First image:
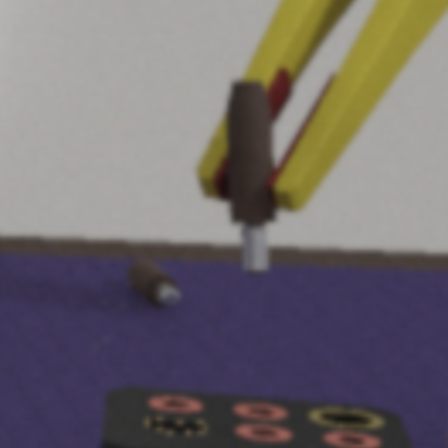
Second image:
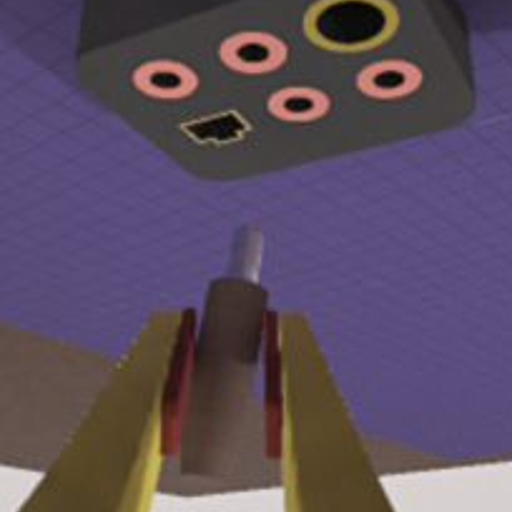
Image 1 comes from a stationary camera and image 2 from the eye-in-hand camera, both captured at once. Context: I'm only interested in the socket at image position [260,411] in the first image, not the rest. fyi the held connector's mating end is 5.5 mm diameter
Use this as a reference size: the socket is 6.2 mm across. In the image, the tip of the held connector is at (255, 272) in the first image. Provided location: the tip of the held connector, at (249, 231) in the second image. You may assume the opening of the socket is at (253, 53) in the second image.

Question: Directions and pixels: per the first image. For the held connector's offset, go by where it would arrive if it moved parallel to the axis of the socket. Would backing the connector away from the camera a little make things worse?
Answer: No
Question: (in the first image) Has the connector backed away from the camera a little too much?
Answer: No
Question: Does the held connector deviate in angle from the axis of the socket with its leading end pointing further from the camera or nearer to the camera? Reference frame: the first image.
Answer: nearer
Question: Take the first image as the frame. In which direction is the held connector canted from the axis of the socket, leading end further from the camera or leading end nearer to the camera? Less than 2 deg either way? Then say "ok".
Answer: nearer
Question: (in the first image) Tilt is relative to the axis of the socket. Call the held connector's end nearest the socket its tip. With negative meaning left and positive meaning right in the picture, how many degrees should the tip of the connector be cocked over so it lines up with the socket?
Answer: -6.9°
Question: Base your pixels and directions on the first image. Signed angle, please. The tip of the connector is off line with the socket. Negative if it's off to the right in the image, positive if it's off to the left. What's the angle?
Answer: -6.9°
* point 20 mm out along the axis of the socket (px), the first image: (267, 322)
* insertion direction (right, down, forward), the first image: [-0.07, 1.00, 0.07]
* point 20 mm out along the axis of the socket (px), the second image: (251, 148)
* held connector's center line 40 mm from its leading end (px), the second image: (205, 467)
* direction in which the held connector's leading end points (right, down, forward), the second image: [0.17, -0.86, 0.47]
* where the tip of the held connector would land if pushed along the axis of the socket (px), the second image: (252, 77)
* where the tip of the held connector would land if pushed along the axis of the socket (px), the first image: (245, 417)
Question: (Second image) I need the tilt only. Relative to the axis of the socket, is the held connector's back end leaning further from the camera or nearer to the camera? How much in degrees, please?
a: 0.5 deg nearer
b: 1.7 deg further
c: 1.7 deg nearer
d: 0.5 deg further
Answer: c
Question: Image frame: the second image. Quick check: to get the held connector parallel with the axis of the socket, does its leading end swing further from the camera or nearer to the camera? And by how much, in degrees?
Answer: nearer, 1.7 deg
